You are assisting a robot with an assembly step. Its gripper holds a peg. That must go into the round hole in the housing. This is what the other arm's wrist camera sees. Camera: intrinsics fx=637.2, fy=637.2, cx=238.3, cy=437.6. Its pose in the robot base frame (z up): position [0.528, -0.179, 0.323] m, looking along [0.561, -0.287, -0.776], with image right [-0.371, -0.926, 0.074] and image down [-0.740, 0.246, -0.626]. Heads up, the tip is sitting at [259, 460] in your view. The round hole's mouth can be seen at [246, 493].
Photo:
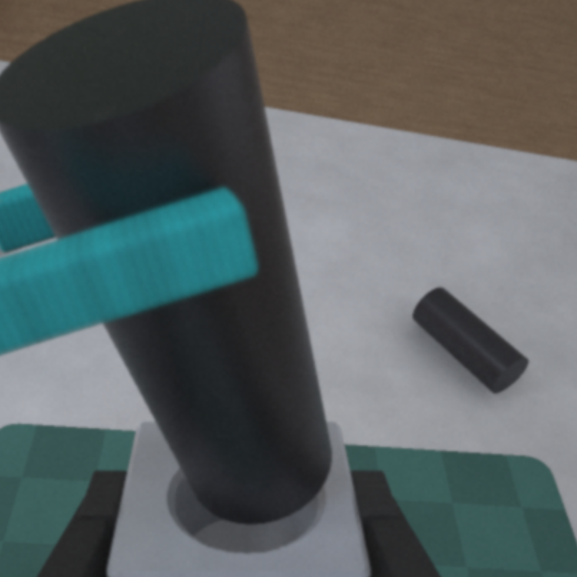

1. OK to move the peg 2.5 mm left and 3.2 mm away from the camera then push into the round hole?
Not yet. That move goes the wrong way. Tilt the peg's tail end 12.7 degrees right and 14.8 degrees away from the camera, pivoting on its tip. Shift the peg 2.5 mm left and 3.2 mm towards the camera. Then guide it straight in.
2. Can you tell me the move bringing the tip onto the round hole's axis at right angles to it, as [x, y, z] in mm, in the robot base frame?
[-1.8, 3.6, 0.5]
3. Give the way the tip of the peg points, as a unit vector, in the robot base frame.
[-0.08, -0.29, -0.95]
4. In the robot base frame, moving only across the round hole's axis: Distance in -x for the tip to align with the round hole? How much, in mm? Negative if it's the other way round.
1.8
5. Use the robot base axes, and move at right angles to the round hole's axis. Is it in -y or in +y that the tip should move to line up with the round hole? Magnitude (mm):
3.6 mm +y
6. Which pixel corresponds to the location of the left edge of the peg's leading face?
[189, 467]
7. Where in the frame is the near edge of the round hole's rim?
[244, 548]
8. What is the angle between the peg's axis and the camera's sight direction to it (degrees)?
36.6
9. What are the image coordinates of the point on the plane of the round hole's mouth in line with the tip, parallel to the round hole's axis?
[258, 483]
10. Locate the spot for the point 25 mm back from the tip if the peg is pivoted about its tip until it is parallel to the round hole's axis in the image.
[262, 354]
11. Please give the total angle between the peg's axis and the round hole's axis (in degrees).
19.4
